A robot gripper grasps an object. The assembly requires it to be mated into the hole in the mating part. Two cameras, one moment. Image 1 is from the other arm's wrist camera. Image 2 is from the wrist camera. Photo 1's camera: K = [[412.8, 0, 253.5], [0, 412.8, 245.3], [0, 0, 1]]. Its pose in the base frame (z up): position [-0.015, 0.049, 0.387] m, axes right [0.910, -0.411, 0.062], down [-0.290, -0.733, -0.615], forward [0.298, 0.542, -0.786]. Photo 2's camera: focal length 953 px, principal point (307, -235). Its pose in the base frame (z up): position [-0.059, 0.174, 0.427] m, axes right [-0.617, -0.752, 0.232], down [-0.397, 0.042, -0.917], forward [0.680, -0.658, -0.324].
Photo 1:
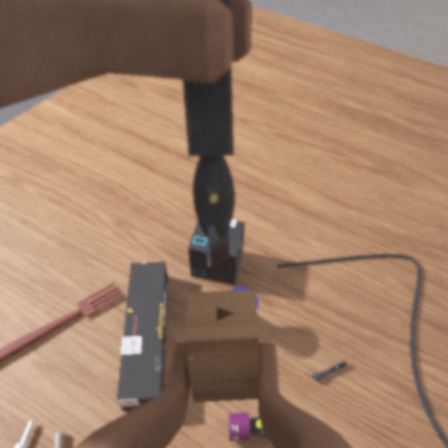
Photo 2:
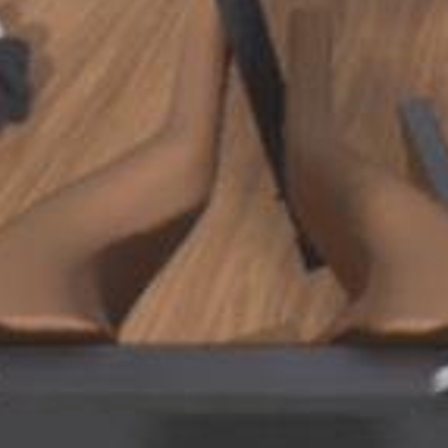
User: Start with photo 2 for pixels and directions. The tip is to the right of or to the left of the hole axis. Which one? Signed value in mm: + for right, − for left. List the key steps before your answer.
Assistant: Tip at (318, 261), hole at (258, 388)
Gap along the axis ≈ 23.6 mm
Pushed straight in, it lands at (319, 370)
Its miss has a component of 61.1 px right
Scale that way ≈ 6.95 px/mm
Offset = 61.1 / 6.95 = 8.8 mm
Answer: 8.8
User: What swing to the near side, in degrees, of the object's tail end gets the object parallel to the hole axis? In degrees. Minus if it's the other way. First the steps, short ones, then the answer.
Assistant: If it were straight, the object would be seen about 36° from end-on
It's seen about 34° from end-on
Its tail end leans 36 - 34 = 2° to the near side, so its tip points to the far side
Answer: -2
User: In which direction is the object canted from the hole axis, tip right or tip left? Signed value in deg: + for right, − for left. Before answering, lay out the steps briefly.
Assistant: Tip at (318, 261)
30 mm back along its center line: (271, 110)
If it were straight, that would be at (316, 94)
The difference has a component of 46.3 px left
At about 8.36 px/mm, that's 46.3 / 8.36 = 5.5 mm
Its tail end leans asin(5.5 / 30) = 11° that way, so its tip points right
Answer: 11
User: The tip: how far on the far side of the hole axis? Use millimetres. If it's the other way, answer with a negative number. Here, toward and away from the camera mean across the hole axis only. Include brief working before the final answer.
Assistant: Photo 2: tip at (318, 261), hole at (258, 388)
Photo 1: tip at (217, 260), hole at (222, 313)
Let g be the gap along the axis, d the offset away from photo 2's camera, and s the offset to the right in photo 2
s ≈ 8.8 mm
In photo 2 it looks 13.6 mm out along the axis: 0.51 g + 0.86 d - 0.05 s = 13.6
In photo 1 it looks 9.9 mm out along the axis: 0.69 g - 0.2 d - 0.69 s = 9.9
Solving: g = 23.8 mm, d = 2.2 mm
Answer: 2.2
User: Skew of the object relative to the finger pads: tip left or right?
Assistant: Right
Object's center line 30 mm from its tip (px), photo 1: (208, 89)
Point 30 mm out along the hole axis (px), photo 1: (216, 206)
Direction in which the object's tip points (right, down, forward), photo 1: [0.01, 0.90, 0.43]
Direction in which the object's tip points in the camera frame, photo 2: [0.19, 0.85, 0.49]
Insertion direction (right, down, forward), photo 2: [0.01, 0.90, 0.44]
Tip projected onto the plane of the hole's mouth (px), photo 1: (221, 343)
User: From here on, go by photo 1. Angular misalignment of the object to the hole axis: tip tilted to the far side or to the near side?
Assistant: Near side
